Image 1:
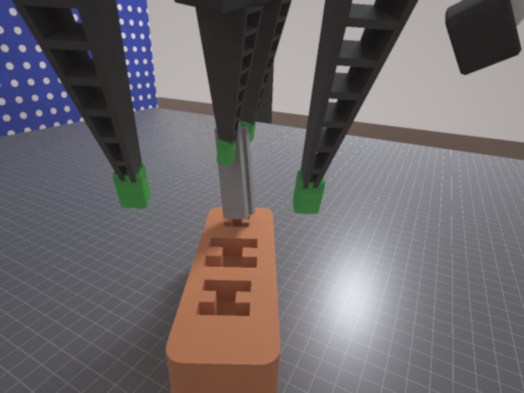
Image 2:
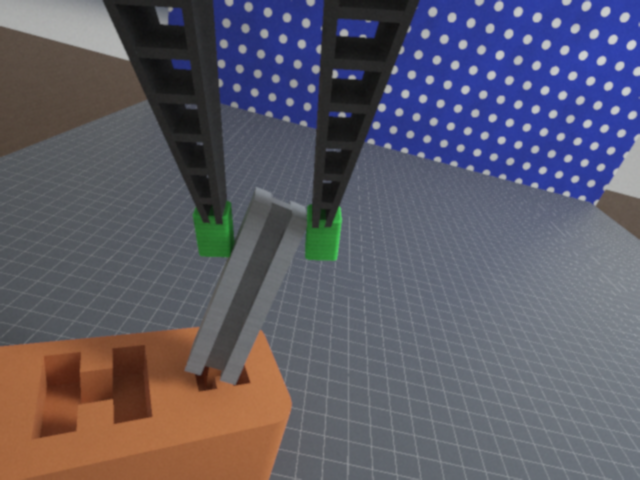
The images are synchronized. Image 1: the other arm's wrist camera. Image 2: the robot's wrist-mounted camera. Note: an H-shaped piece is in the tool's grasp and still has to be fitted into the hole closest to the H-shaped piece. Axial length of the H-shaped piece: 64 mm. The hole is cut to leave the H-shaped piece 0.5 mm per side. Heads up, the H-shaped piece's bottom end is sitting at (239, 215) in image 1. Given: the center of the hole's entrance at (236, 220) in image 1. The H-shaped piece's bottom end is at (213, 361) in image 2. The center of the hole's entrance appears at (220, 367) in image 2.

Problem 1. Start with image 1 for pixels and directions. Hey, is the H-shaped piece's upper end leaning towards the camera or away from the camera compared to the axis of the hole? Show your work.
If it were straight, the H-shaped piece would be seen about 62° from end-on
It's seen about 76° from end-on
Its upper end leans 76 - 62 = 14° away from the camera, so its tip points towards the camera
Answer: away
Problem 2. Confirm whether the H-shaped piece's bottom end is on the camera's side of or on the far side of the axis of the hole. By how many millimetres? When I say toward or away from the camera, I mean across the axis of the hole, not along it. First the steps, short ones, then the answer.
Image 1: tip at (239, 215), hole at (236, 220)
Image 2: tip at (213, 361), hole at (220, 367)
Let g be the gap along the axis, d the offset away from image 1's camera, and s the offset to the right in image 1
s ≈ 2.1 mm
In image 1 it looks 3.5 mm out along the axis: 0.87 g + 0.49 d = 3.5
In image 2 it looks -2.6 mm across the axis (right is positive): 0.92 d + 0.4 s = -2.6
Solving: g = 6.1 mm, d = -3.7 mm
Answer: camera's side, 3.7 mm
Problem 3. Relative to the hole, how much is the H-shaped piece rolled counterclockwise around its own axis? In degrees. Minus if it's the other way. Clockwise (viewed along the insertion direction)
-21
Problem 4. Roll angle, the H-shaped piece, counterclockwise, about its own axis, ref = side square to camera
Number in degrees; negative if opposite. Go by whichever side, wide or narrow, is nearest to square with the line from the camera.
-26
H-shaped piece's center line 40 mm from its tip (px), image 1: (234, 161)
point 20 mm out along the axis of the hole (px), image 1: (236, 196)
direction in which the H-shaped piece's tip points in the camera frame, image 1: [0.07, 0.98, 0.19]
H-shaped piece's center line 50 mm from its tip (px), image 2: (265, 241)
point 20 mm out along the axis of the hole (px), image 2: (227, 327)
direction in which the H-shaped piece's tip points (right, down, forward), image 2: [-0.41, 0.87, 0.27]
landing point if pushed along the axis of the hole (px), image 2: (211, 373)
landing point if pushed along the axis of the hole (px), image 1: (239, 222)
